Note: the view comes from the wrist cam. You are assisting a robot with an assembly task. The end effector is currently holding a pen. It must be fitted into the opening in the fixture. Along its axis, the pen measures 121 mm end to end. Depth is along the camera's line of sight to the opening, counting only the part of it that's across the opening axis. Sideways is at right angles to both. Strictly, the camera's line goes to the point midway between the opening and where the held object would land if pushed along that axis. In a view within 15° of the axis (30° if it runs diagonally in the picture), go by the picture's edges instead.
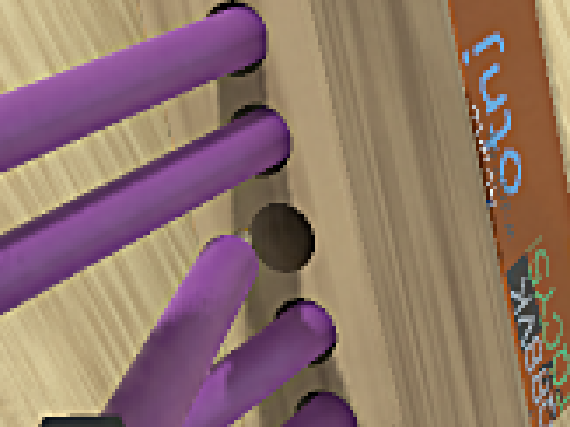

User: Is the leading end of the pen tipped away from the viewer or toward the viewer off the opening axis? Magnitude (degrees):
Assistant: away, 16.2 deg

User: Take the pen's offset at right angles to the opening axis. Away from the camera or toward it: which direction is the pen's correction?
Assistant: Toward the camera.

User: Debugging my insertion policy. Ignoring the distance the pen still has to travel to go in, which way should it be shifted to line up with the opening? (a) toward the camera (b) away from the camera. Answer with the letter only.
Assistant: a

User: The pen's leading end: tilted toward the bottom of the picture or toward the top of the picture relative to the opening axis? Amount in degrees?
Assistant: up, 9.7 deg

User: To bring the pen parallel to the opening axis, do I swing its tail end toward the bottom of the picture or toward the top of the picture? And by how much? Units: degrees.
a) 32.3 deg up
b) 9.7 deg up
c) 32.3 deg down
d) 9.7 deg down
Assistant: b

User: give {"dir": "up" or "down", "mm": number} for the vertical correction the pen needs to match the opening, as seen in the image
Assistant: {"dir": "down", "mm": 3.1}

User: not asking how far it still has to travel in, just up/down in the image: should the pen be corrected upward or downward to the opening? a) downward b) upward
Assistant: a
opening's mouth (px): [282, 237]
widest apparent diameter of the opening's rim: 73 px
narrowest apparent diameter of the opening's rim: 62 px
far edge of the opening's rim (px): [255, 253]
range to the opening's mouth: 20.4 cm
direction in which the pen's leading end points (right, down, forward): [0.23, -0.40, 0.89]
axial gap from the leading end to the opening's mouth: 4.3 mm
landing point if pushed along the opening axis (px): [262, 220]
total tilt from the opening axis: 18.8 deg
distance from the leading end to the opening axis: 3.3 mm
